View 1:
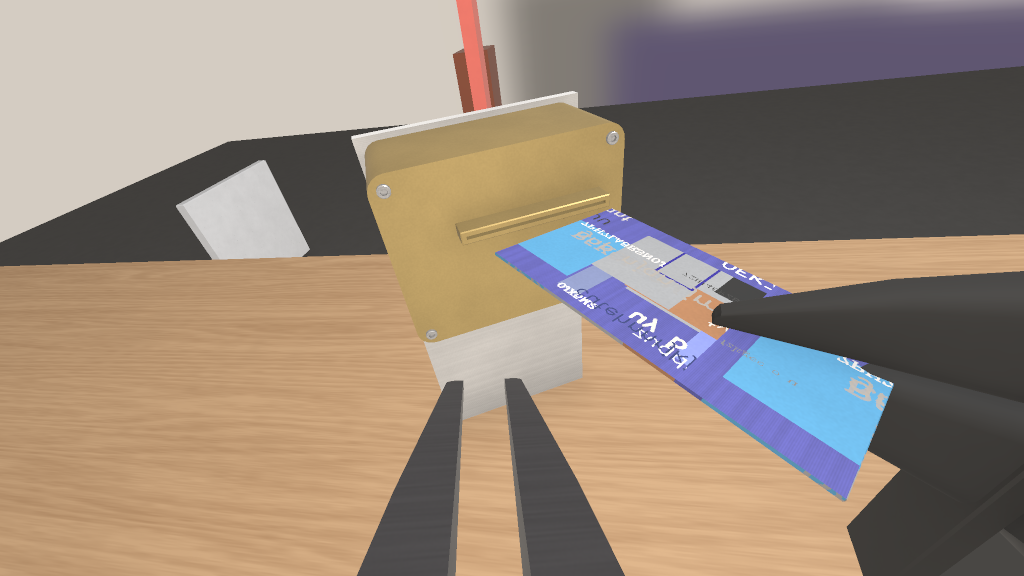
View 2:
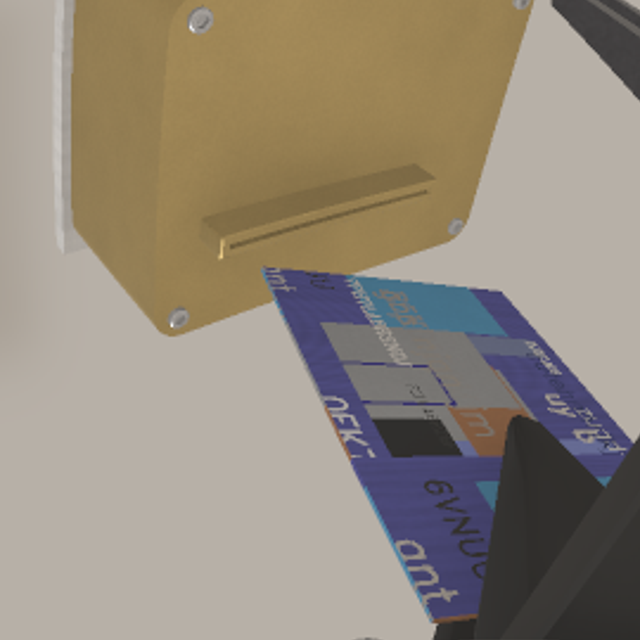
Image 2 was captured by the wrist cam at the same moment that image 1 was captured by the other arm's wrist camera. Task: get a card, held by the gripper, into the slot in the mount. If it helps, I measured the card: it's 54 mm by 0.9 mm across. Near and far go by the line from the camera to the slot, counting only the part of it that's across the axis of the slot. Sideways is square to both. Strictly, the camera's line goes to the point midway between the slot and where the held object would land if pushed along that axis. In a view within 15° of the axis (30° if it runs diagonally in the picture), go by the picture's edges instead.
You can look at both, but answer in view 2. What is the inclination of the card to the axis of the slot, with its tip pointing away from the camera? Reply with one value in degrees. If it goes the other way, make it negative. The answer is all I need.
22

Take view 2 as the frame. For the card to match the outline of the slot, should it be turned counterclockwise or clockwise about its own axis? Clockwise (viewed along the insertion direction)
counterclockwise

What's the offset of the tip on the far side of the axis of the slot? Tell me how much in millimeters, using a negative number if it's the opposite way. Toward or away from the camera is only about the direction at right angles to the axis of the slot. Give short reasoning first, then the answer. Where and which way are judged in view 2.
View 2: tip at [388, 280], slot at [339, 215]
View 1: tip at [560, 228], slot at [538, 219]
Let g be the gap along the axis, d the offset away from view 2's camera, and s the offset downward in view 2
s ≈ 3.9 mm
In view 2 it looks 16.2 mm out along the axis: 0.78 g + 0.63 d - 0.01 s = 16.2
In view 1 it looks 6.9 mm out along the axis: 0.54 g - 0.81 d - 0.22 s = 6.9
Solving: g = 18.6 mm, d = 2.8 mm
Answer: 2.8

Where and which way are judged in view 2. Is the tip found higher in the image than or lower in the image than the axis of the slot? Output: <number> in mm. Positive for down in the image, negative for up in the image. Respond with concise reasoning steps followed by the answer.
Tip at [388, 280], slot at [339, 215]
Gap along the axis ≈ 18.6 mm
Pushed straight in, it lands at [333, 234]
Its miss has a component of 18.6 px down in the image
Scale that way ≈ 4.71 px/mm
Offset = 18.6 / 4.71 = 3.9 mm
Answer: 3.9
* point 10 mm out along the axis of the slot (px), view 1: [549, 230]
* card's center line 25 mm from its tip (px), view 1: [624, 264]
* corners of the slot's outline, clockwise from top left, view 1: [469, 236], [602, 200], [602, 203], [470, 239]
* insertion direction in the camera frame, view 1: [-0.31, -0.54, 0.78]
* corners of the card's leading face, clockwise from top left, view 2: [268, 267], [495, 290], [494, 293], [267, 271]
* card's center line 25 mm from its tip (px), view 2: [435, 347]
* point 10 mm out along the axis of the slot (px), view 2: [368, 238]
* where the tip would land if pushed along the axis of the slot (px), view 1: [538, 206]

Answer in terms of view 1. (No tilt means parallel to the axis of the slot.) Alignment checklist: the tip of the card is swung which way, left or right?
left
